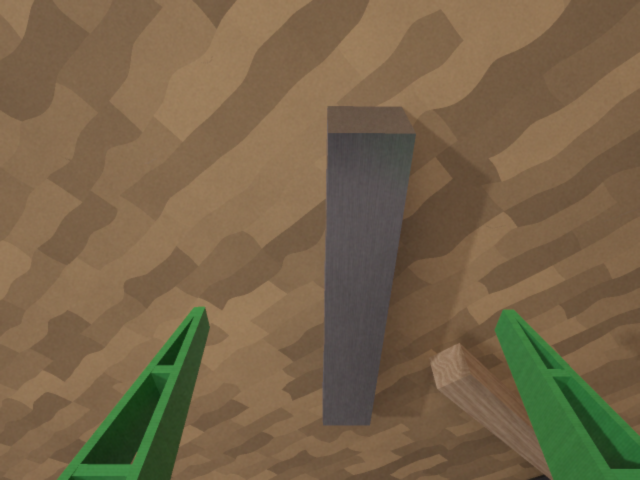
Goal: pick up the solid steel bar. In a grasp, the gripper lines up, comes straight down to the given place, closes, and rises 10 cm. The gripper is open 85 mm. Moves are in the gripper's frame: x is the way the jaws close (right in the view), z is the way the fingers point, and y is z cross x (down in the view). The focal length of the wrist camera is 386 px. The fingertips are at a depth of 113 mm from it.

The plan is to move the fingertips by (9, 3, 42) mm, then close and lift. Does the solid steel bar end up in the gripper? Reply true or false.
false

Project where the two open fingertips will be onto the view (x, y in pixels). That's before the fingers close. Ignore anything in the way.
(258, 241) and (479, 243)

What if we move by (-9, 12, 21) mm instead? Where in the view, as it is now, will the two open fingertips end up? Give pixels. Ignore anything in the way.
(202, 296) and (442, 298)

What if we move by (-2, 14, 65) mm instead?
(243, 229) and (432, 231)

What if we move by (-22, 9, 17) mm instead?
(159, 298) and (409, 300)
